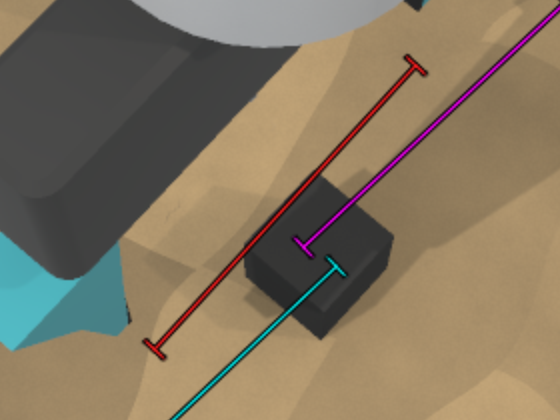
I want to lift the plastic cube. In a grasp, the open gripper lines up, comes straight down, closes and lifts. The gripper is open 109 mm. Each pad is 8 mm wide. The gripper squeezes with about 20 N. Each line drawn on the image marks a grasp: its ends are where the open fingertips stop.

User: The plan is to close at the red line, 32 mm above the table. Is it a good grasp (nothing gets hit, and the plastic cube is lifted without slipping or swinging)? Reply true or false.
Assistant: false
